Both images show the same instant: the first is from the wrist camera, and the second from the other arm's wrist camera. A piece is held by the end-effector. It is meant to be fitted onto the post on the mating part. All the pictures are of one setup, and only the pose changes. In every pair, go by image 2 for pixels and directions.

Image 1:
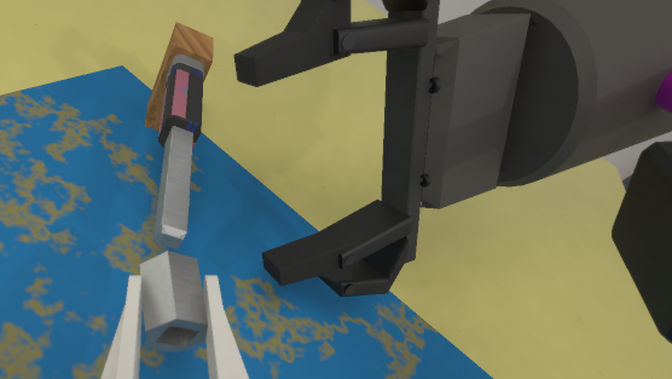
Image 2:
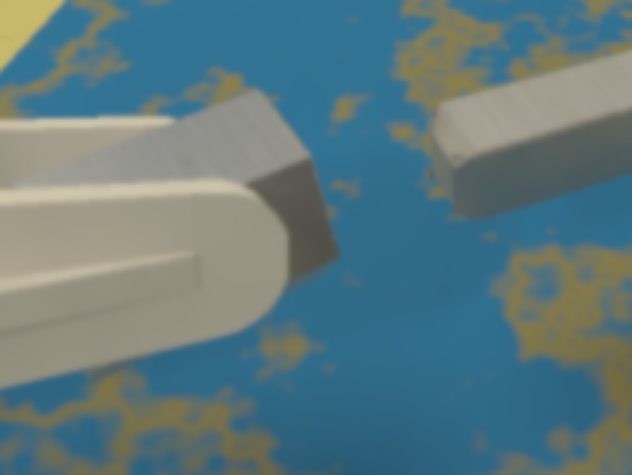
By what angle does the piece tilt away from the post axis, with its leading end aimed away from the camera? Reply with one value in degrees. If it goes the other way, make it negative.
8

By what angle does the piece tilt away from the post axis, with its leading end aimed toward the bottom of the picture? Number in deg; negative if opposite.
-7

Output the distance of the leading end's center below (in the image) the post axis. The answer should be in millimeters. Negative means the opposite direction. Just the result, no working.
-2.5

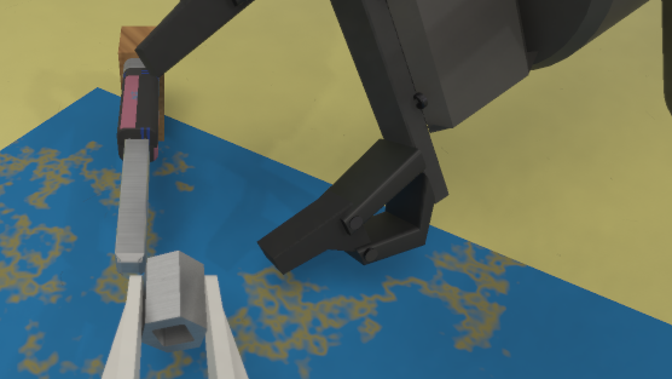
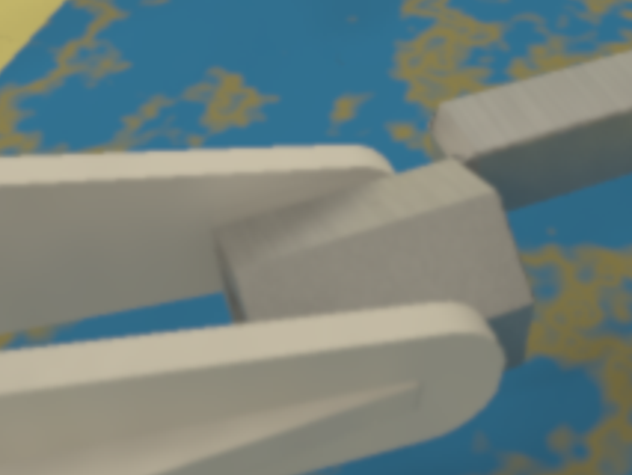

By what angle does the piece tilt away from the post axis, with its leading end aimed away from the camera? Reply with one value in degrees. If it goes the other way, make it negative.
0

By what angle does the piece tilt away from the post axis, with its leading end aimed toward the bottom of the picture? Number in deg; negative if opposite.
0

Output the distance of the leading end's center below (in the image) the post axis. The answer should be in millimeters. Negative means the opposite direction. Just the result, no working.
10.0
